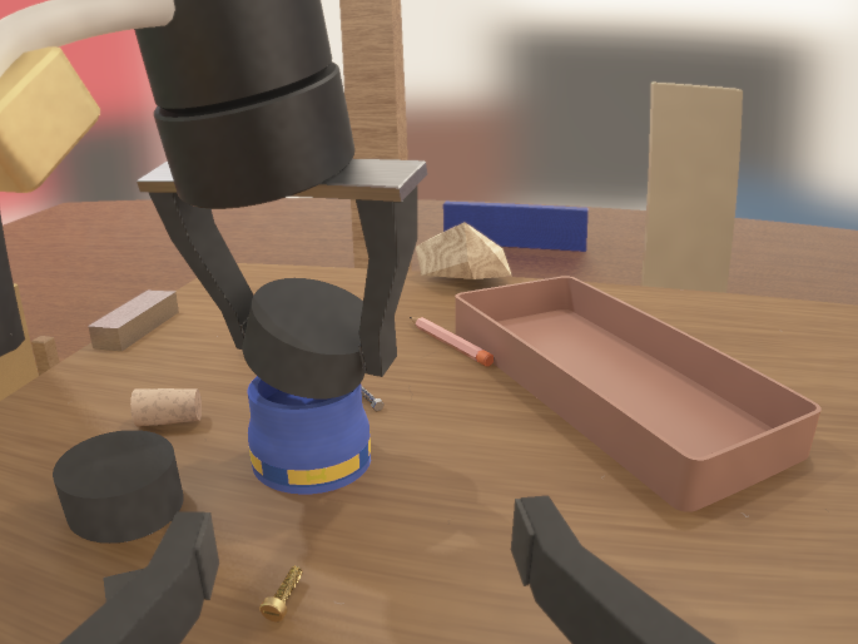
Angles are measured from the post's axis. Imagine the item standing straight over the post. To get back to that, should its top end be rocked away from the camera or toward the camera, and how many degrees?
Away from the camera, 14.3 degrees.

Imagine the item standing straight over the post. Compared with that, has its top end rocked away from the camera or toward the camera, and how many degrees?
Toward the camera, 14.3 degrees.

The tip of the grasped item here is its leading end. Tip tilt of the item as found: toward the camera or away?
As found, the tip is tilted 14.3° away from the camera.

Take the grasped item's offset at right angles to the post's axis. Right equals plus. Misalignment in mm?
1.4 mm

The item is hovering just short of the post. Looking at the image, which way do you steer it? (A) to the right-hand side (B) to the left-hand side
B

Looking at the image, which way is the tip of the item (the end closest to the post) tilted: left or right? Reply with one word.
left

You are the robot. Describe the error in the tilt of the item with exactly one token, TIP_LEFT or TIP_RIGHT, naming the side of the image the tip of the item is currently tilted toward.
TIP_LEFT
